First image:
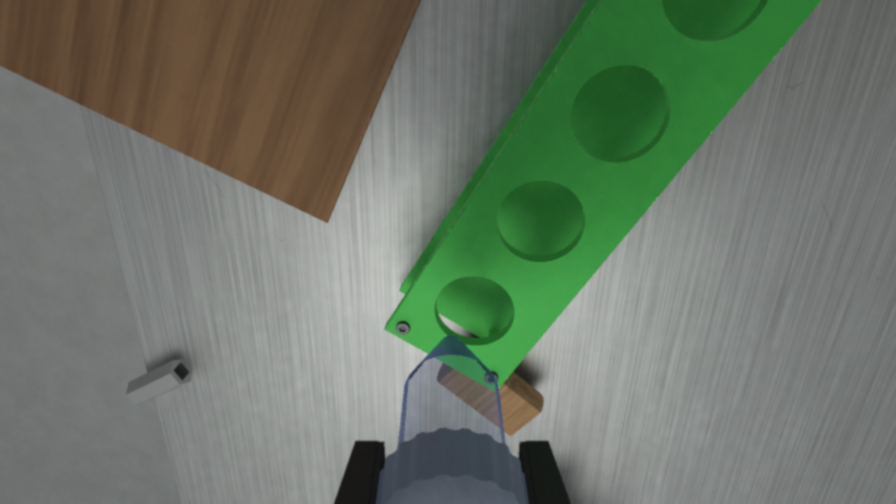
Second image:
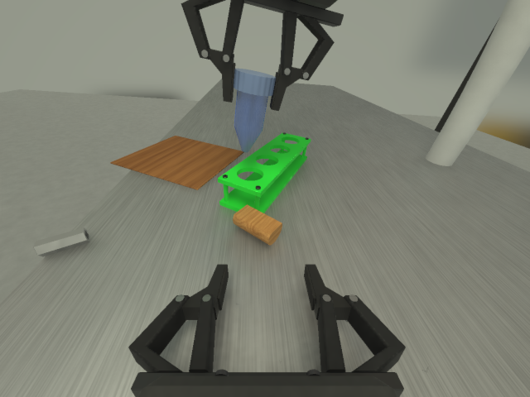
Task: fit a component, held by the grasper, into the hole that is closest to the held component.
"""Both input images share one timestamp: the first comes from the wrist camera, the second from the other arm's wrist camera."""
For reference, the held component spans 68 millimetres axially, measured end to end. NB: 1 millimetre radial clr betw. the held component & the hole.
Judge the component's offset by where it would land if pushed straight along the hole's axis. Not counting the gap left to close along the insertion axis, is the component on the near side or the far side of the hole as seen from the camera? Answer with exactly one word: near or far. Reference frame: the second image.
far
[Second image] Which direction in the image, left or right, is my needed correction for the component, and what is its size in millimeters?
Right, 5.8 mm
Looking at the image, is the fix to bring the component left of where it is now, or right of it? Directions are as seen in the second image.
The fix is to bring it right.
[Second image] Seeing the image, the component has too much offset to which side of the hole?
The left
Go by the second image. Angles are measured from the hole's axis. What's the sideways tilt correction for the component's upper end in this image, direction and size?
Left, 6.4°
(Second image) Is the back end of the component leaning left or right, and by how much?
Right, 6.4°
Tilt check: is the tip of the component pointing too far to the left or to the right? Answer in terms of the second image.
left
